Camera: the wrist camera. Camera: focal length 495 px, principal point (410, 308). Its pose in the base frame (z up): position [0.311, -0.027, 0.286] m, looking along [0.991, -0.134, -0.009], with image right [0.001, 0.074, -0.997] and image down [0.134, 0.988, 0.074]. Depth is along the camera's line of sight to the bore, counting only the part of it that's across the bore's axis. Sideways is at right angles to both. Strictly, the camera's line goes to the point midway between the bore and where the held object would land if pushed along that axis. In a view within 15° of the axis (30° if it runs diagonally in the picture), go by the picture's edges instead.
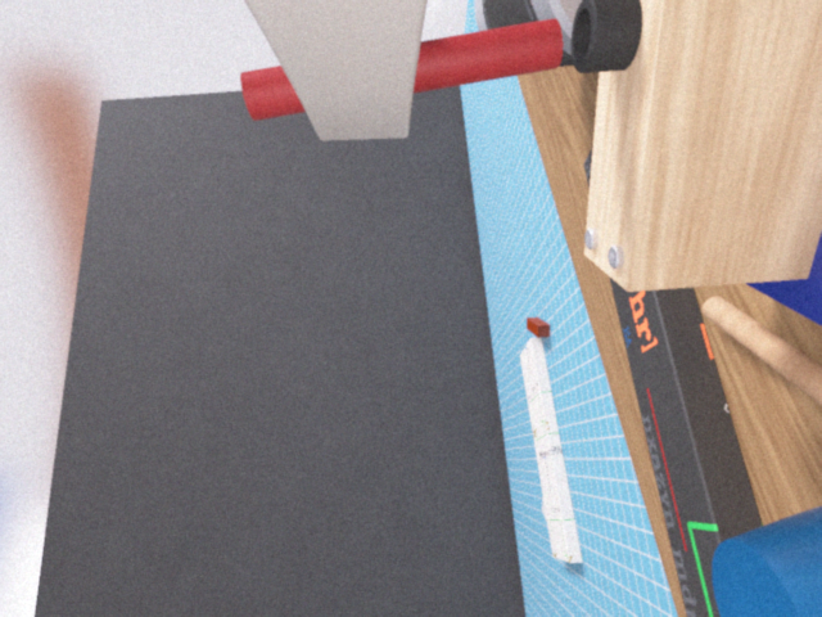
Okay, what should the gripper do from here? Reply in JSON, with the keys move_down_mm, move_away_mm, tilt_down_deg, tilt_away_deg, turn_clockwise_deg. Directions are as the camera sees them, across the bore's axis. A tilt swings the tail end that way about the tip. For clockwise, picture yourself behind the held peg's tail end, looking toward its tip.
{"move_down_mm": -1.0, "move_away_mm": -1.8, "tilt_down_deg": -5, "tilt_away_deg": 3, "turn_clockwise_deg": 0}

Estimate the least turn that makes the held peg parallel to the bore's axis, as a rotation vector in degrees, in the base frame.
[6, -1, 0]

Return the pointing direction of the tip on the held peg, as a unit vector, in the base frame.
[-0.01, -0.10, -0.99]

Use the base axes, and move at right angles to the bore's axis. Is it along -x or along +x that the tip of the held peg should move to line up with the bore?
-x
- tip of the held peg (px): (554, 44)
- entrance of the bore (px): (581, 36)
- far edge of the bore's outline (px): (573, 36)
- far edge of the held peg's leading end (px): (547, 44)
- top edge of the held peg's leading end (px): (554, 18)
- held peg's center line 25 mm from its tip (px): (424, 66)
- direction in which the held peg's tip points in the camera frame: [0.98, -0.17, 0.01]
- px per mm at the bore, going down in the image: 6.2
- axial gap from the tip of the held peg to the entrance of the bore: 4.4 mm
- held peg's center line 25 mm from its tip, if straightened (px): (422, 53)
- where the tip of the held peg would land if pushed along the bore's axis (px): (577, 42)
